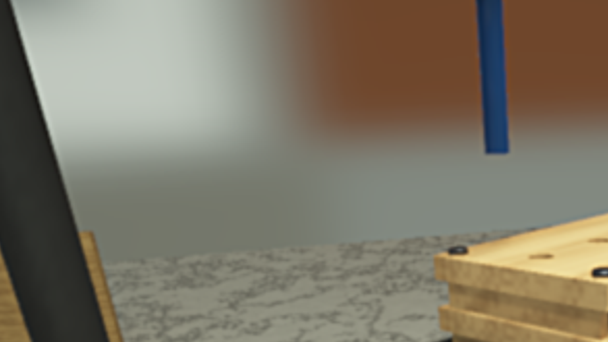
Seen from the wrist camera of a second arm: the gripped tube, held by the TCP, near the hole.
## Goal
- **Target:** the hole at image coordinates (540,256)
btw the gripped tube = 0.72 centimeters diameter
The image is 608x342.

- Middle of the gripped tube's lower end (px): (497, 153)
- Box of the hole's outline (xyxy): [527, 254, 553, 259]
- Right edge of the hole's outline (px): (553, 256)
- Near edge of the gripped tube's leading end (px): (496, 154)
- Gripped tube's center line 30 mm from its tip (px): (490, 35)
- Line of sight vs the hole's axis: 78 deg
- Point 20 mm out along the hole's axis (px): (538, 187)
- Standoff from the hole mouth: 29.4 mm
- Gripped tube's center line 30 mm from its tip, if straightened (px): (490, 35)
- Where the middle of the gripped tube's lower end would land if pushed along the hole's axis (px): (502, 255)
